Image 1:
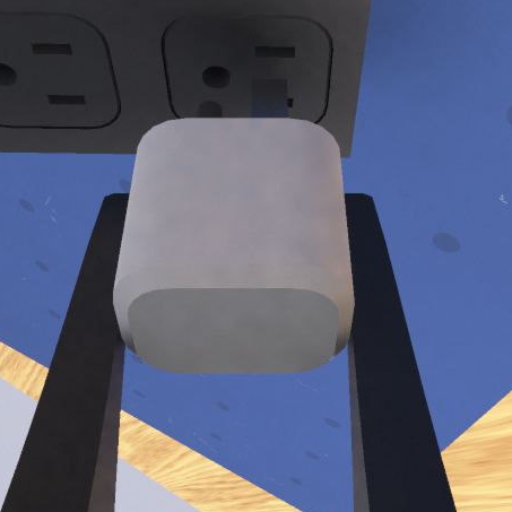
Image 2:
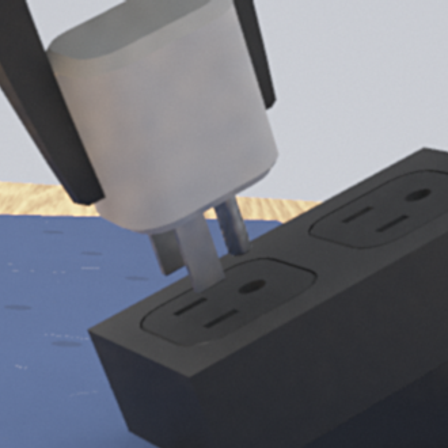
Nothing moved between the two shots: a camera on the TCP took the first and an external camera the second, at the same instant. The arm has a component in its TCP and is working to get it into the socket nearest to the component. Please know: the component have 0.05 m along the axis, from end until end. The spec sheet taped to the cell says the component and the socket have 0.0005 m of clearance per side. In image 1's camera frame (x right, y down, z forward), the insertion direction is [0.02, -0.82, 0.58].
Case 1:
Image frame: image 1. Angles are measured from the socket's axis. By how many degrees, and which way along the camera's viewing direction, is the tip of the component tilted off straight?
6° away from the camera

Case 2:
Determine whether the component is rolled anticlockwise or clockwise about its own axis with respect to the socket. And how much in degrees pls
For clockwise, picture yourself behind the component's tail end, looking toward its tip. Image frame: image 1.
0 degrees

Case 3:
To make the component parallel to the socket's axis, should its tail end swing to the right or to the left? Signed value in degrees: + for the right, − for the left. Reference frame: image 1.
-1

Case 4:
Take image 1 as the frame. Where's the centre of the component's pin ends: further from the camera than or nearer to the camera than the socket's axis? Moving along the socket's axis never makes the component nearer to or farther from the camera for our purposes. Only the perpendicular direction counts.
further

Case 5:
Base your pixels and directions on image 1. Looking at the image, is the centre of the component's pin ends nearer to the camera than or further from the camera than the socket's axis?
further
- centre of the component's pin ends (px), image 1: [241, 109]
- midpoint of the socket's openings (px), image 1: [247, 78]
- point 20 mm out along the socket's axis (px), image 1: [243, 156]
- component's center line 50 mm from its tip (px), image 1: [234, 331]
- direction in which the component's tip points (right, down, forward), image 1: [0.00, -0.75, 0.66]
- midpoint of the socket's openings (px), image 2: [227, 300]
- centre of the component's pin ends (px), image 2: [215, 265]
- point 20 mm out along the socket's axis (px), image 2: [192, 206]
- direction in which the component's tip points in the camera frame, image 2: [0.28, 0.79, 0.54]
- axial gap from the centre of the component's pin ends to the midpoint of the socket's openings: 6.9 mm
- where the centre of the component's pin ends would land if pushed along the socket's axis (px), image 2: [227, 296]
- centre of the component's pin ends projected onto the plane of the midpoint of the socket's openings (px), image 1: [243, 83]

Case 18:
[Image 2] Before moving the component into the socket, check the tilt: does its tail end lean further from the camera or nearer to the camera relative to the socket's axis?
nearer

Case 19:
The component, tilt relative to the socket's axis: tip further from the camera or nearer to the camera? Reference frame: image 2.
further

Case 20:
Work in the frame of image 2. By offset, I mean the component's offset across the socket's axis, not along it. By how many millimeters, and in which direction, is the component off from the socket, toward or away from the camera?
1.7 mm away from the camera

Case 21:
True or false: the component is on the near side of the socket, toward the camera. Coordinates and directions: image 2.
False

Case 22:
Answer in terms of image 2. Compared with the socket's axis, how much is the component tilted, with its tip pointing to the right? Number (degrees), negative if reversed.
-1
